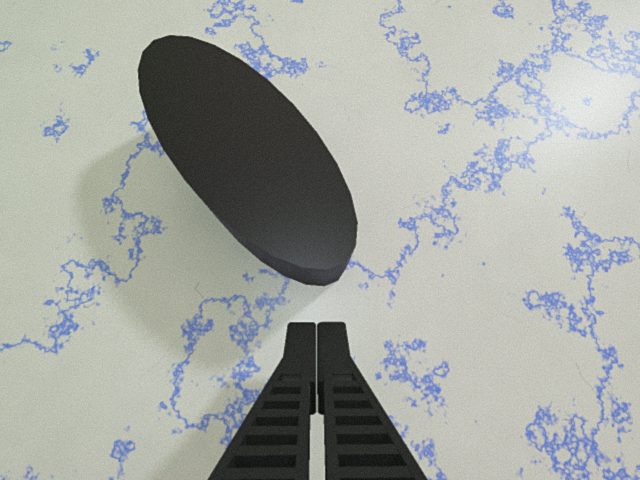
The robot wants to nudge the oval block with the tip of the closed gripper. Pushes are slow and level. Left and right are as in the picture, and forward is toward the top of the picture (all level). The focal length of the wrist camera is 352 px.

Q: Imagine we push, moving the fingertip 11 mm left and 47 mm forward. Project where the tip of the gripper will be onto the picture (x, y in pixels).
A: [290, 216]

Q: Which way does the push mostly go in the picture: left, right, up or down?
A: up

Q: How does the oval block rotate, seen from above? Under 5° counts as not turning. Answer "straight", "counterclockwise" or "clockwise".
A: counterclockwise
